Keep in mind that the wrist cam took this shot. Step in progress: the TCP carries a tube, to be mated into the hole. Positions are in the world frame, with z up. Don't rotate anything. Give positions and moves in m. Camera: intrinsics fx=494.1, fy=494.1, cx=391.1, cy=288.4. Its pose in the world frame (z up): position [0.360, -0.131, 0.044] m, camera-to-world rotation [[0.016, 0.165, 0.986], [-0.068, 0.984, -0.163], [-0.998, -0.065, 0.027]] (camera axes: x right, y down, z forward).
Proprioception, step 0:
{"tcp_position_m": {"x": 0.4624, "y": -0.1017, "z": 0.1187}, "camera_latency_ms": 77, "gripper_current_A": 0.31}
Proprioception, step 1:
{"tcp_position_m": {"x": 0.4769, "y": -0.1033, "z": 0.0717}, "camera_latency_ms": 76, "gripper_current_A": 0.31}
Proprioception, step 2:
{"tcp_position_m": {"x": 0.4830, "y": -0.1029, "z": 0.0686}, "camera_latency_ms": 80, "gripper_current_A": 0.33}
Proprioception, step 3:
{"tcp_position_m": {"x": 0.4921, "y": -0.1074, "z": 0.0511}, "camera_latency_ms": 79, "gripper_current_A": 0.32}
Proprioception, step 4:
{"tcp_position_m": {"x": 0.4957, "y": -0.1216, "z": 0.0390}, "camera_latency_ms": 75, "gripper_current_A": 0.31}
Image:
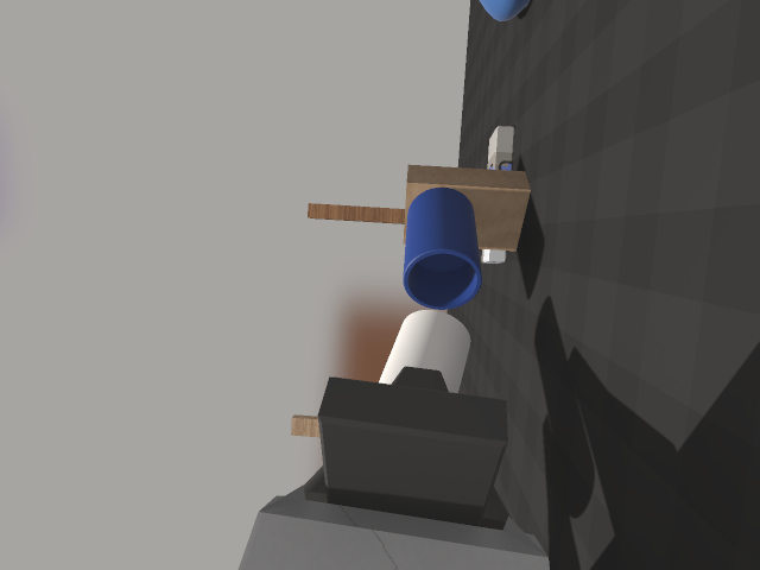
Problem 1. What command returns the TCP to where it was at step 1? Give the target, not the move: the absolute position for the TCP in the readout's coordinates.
{"x": 0.4769, "y": -0.1033, "z": 0.0717}
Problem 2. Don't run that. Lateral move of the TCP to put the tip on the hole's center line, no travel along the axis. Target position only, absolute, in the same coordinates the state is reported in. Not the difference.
{"x": 0.4921, "y": -0.1246, "z": 0.0371}
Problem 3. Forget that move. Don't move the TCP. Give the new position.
{"x": 0.4957, "y": -0.1216, "z": 0.0390}
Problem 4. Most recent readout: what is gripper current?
0.31 A
